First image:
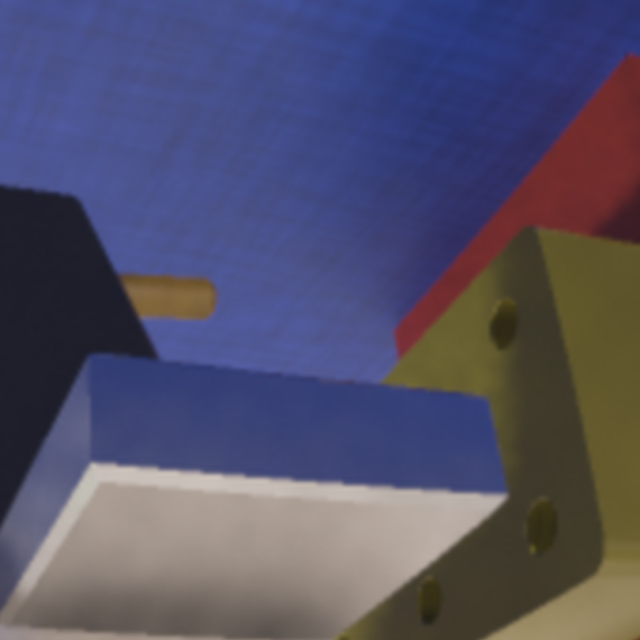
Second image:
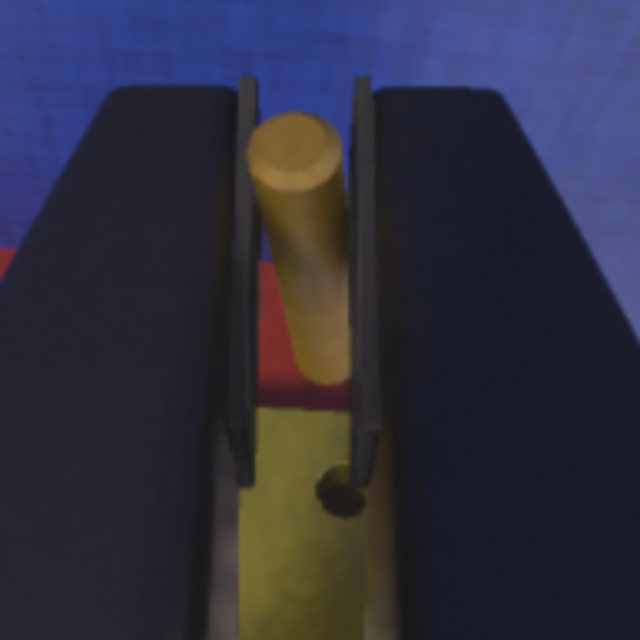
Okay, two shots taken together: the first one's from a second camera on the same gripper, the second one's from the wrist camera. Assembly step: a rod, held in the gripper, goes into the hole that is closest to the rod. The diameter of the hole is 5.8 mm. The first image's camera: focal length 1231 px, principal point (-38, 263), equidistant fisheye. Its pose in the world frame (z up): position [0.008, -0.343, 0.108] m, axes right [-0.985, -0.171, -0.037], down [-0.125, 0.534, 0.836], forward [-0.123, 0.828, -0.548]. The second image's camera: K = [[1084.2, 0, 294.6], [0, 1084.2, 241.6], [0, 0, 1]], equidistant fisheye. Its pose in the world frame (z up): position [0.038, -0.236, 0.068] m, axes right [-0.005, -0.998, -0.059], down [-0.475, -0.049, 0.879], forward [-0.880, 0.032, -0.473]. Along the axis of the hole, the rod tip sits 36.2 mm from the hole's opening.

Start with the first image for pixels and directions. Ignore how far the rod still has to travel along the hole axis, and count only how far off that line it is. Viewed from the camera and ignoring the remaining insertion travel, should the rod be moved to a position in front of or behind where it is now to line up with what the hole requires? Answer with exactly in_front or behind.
in_front

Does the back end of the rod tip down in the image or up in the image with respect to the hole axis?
down

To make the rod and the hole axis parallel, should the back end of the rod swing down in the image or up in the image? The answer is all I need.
up
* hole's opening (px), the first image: (503, 324)
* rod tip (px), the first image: (211, 299)
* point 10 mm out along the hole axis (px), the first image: (431, 314)
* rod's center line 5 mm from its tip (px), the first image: (167, 297)
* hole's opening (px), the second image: (344, 489)
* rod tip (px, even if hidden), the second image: (328, 357)
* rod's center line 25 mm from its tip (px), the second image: (300, 186)
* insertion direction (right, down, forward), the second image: [0.00, 0.47, 0.88]
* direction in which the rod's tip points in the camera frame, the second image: [0.09, 0.45, 0.89]
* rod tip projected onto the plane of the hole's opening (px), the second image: (320, 488)
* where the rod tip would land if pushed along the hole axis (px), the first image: (492, 334)

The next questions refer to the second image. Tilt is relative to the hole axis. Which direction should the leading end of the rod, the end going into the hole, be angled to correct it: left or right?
left

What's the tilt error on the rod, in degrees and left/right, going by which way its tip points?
4.5° right
